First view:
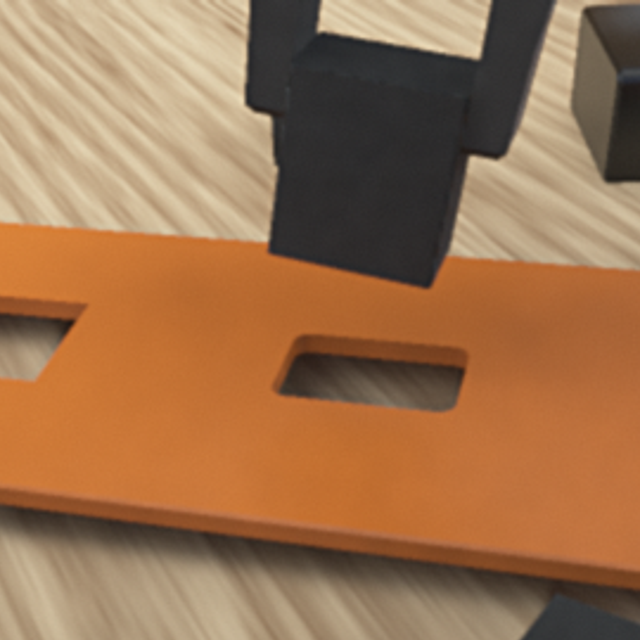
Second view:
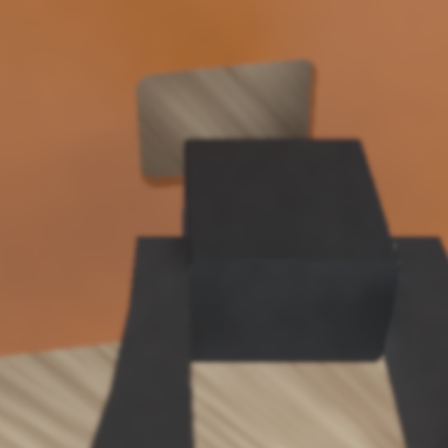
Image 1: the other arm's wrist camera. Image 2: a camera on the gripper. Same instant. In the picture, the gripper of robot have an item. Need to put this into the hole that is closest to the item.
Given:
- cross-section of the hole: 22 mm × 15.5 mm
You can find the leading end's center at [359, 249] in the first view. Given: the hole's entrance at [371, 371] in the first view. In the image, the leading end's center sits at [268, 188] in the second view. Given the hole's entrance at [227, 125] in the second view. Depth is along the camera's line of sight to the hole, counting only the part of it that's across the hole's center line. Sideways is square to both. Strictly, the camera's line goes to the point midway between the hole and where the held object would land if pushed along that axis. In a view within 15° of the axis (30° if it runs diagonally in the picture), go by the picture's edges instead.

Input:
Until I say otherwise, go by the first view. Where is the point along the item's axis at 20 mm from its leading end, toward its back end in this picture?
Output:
[389, 76]
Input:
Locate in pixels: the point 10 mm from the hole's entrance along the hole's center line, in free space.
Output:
[374, 296]
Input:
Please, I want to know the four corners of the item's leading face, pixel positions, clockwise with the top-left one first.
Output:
[295, 211], [451, 245], [430, 290], [265, 254]
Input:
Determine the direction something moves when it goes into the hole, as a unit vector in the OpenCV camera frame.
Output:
[0.07, 0.79, 0.61]
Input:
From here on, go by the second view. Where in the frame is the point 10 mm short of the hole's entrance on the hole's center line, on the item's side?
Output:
[242, 166]
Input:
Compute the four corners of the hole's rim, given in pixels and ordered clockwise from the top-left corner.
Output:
[134, 75], [318, 57], [311, 171], [142, 189]
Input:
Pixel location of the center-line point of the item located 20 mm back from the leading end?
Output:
[287, 304]
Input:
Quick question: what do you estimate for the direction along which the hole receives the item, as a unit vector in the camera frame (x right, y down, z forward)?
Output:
[-0.12, -0.63, 0.77]
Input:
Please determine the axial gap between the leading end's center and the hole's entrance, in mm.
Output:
16.1 mm
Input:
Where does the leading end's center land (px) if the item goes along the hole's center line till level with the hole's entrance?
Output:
[240, 120]
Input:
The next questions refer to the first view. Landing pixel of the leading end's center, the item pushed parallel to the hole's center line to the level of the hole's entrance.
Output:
[356, 372]
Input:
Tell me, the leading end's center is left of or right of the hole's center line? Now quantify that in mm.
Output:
left, 1.8 mm
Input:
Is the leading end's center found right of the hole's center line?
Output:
no
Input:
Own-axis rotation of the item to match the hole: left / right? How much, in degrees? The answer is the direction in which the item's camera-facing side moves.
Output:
right, 3 degrees
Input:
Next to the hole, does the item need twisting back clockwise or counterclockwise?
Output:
counterclockwise
